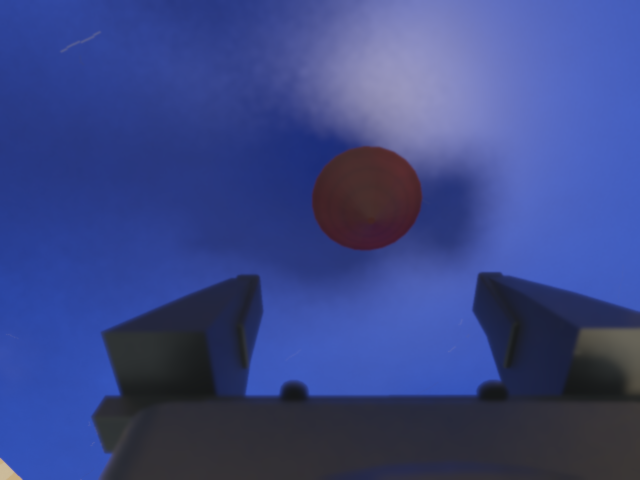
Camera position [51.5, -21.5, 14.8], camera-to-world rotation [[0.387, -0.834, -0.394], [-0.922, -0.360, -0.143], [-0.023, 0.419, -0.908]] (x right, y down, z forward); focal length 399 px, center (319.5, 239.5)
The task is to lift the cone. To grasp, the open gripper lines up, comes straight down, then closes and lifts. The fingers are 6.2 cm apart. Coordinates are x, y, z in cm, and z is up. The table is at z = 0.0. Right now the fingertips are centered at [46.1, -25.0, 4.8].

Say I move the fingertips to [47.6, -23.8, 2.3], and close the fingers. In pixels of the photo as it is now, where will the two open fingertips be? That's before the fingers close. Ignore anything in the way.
[254, 206] and [440, 203]

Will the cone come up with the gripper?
No.
